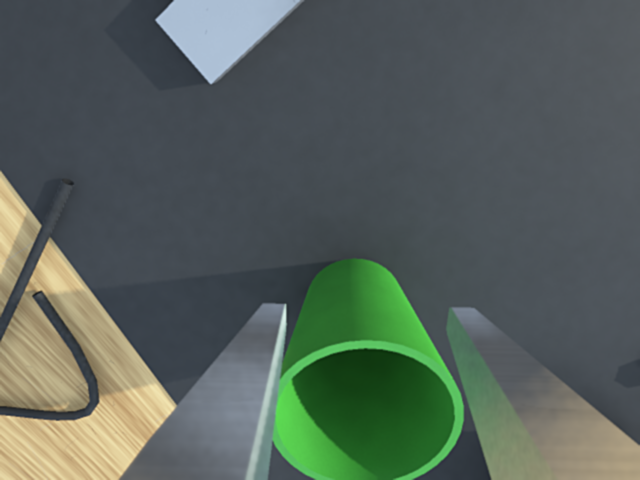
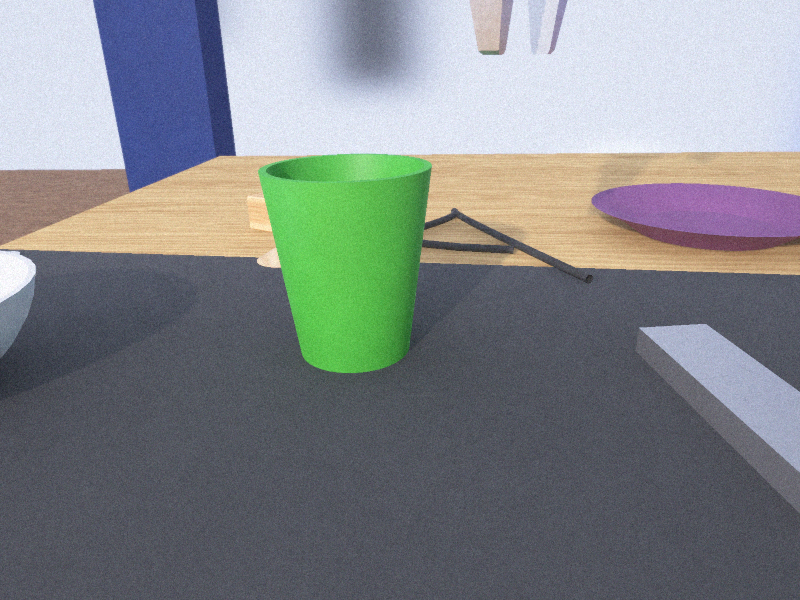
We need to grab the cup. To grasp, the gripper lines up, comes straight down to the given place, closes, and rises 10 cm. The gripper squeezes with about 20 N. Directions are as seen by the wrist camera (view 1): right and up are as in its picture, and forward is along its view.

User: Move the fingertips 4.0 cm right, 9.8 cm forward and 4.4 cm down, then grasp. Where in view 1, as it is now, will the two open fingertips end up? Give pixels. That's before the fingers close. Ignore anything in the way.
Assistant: (390, 376) and (476, 378)

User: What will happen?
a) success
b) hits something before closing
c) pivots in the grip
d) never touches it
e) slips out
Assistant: a
